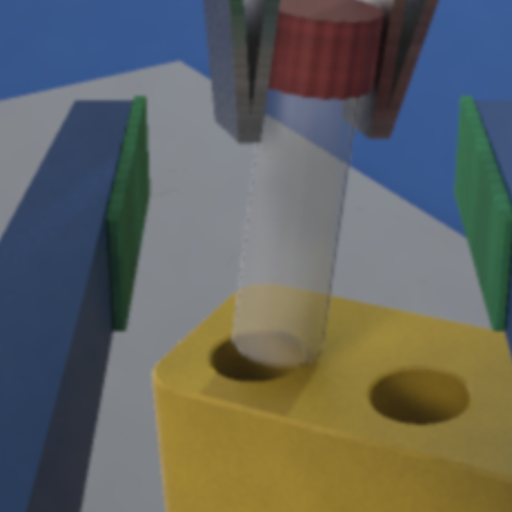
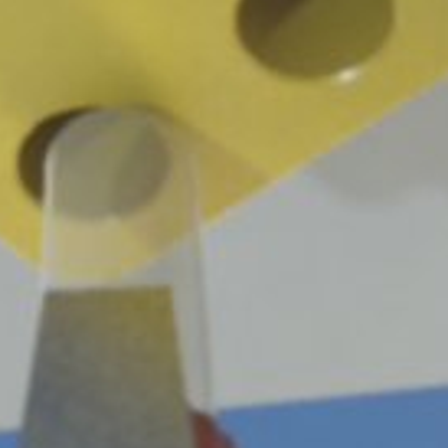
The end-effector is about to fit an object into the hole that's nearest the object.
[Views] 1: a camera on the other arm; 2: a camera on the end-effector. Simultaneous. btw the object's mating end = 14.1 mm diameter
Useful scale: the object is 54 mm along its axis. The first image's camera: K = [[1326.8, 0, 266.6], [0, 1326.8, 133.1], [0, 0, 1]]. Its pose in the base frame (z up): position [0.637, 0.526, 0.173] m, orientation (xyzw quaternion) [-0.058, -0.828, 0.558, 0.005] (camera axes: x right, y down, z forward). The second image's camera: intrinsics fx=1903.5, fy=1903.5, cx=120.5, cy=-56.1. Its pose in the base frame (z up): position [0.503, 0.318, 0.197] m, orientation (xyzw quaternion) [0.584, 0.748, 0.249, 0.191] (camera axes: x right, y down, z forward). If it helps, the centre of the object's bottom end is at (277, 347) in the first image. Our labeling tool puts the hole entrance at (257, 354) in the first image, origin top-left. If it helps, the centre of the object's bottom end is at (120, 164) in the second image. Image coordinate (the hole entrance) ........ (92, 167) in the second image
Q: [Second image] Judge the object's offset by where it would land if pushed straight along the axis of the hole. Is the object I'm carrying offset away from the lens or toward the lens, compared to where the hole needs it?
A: It's offset toward the lens.

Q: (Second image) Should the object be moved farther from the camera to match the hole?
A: Yes

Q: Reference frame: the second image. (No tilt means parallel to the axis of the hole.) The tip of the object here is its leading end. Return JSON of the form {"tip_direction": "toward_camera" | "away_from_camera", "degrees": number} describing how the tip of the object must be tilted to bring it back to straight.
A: {"tip_direction": "toward_camera", "degrees": 10.3}

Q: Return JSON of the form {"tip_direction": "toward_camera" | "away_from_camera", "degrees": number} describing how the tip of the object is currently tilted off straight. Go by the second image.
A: {"tip_direction": "away_from_camera", "degrees": 10.3}
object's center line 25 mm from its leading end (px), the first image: (296, 197)
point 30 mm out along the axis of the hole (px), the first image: (245, 179)
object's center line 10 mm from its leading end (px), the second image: (121, 225)
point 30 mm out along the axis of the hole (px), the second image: (89, 415)
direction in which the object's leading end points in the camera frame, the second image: [-0.01, -0.44, 0.90]
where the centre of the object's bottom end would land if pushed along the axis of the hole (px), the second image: (120, 148)
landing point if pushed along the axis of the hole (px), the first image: (277, 359)

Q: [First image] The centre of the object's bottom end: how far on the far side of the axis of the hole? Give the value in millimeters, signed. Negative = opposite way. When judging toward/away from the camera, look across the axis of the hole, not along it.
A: -1.9

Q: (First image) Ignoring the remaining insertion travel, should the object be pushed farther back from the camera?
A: Yes.
